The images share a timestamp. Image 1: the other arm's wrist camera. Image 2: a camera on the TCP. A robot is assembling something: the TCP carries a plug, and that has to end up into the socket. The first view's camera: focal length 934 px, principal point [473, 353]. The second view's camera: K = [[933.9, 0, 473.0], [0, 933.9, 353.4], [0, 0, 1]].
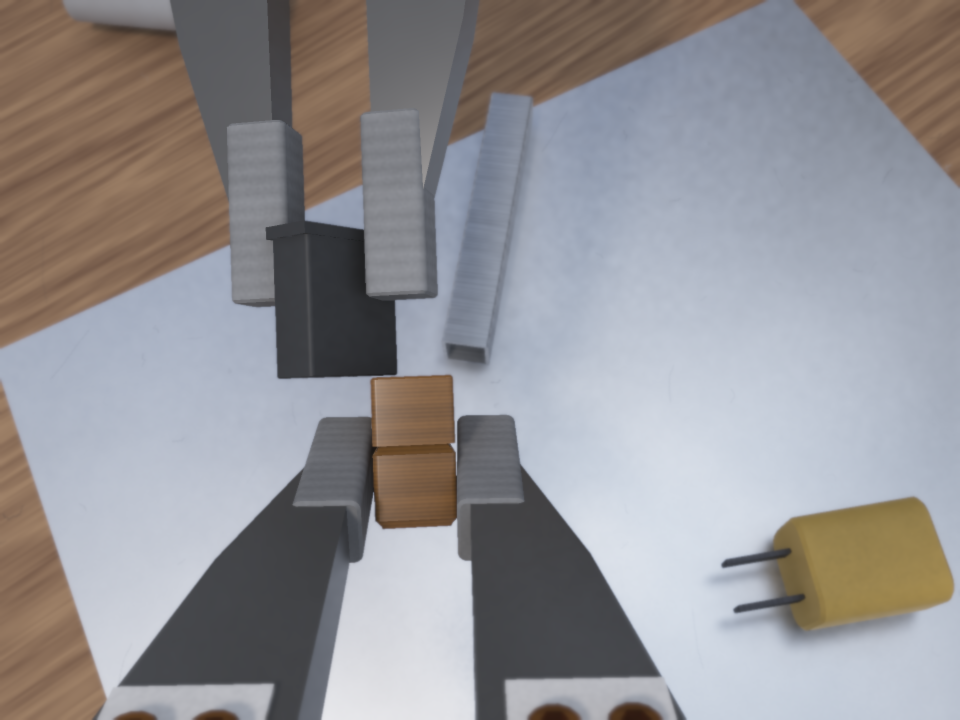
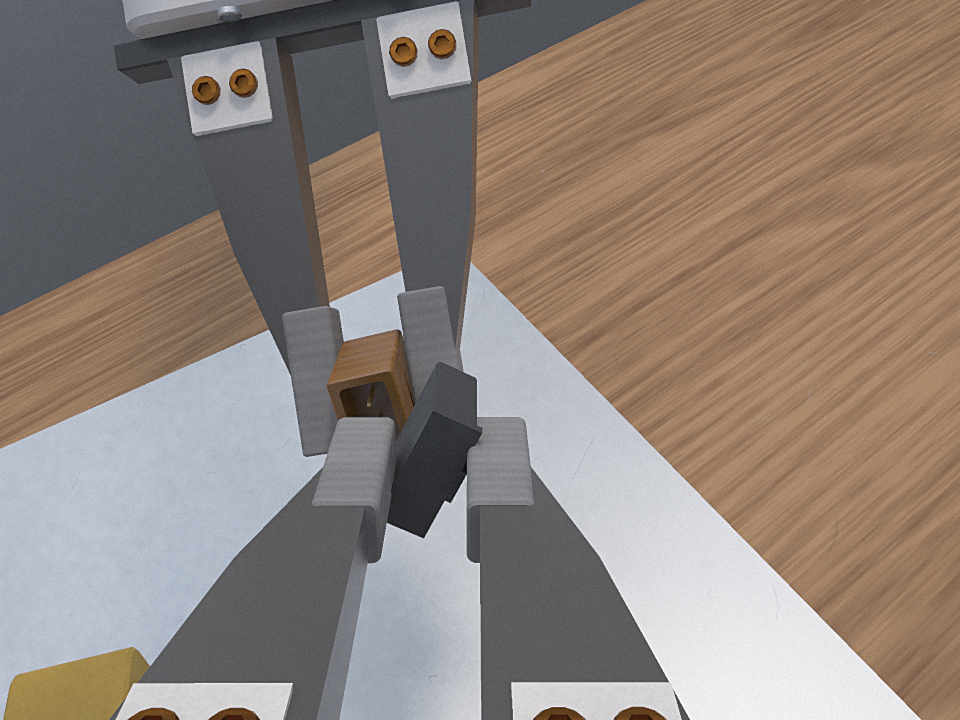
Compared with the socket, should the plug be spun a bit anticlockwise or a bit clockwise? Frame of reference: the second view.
anticlockwise
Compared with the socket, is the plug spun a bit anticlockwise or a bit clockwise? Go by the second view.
clockwise
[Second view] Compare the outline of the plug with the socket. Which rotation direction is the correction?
Counterclockwise
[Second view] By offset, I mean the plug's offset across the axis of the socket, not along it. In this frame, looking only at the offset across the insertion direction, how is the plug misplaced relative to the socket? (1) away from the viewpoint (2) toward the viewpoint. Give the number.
2
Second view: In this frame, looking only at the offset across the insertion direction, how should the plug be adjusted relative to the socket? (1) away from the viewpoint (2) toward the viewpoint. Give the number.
1
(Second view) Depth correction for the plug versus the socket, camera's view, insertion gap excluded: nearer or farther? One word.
farther
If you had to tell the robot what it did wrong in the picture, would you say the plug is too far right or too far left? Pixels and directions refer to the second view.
I'd say it's too far right.
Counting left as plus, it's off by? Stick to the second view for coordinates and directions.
-10.3 mm
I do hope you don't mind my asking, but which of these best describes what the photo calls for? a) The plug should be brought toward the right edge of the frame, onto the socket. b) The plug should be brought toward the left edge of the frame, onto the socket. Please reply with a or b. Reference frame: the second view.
b
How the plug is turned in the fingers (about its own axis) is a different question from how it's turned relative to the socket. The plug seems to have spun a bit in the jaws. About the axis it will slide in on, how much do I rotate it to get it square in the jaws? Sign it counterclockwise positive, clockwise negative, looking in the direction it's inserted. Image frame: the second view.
27°
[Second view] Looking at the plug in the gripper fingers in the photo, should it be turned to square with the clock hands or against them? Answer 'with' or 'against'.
against
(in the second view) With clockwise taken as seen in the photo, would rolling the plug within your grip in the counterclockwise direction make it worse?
No
